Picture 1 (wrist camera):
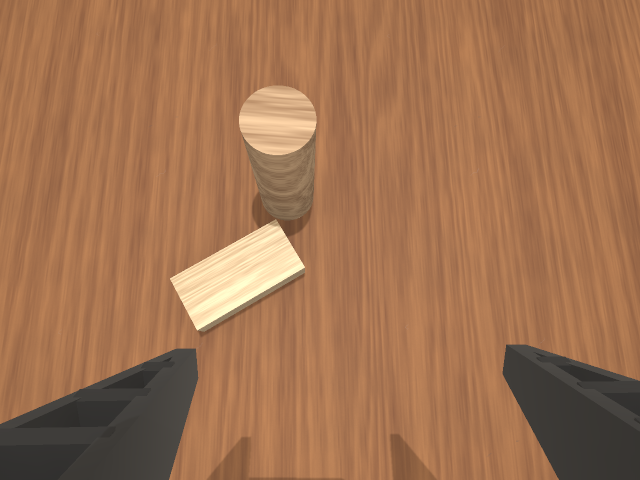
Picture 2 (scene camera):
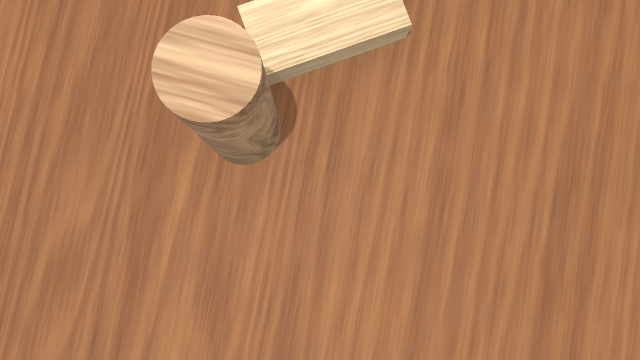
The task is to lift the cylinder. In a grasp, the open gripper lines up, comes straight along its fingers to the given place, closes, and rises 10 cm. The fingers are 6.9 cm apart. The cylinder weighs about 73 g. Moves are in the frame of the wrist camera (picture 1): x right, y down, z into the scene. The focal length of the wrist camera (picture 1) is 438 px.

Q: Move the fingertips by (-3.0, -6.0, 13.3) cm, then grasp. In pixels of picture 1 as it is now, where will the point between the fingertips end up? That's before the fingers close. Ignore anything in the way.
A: (276, 176)

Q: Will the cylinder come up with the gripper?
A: No.
